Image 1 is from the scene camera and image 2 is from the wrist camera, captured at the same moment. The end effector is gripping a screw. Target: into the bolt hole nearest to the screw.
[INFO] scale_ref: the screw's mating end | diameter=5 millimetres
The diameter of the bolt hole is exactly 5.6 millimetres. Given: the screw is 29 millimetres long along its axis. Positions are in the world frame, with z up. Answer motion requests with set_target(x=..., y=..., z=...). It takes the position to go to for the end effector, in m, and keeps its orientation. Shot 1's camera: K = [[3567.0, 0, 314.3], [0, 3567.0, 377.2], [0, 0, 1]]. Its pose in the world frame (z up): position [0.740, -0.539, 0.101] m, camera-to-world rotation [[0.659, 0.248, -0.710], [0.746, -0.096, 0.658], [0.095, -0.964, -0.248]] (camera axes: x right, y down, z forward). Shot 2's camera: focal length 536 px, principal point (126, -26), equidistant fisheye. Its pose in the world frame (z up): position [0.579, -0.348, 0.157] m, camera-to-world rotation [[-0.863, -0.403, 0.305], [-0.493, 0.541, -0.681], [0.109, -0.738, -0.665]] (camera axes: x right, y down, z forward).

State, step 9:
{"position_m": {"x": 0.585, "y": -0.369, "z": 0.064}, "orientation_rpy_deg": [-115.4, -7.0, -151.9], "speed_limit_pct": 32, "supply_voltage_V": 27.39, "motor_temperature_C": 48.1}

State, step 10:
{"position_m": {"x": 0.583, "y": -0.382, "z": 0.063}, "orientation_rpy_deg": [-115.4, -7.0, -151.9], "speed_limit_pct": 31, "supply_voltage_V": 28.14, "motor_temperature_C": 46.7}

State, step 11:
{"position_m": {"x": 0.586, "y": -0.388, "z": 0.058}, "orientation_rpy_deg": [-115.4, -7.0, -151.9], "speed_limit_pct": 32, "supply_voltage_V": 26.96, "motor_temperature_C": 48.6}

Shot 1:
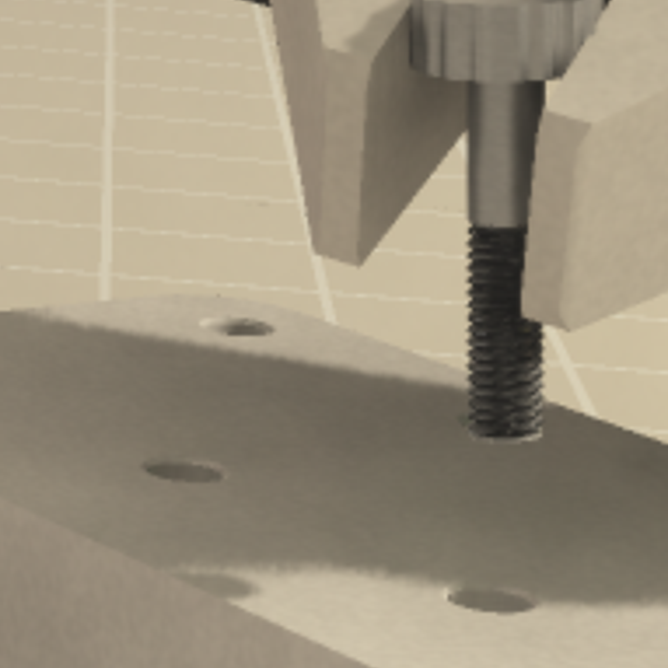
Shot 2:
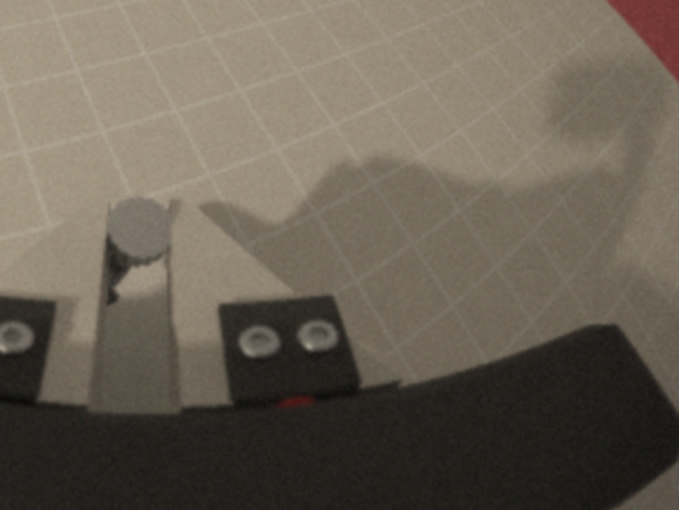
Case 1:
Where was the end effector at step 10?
{"x": 0.583, "y": -0.382, "z": 0.063}
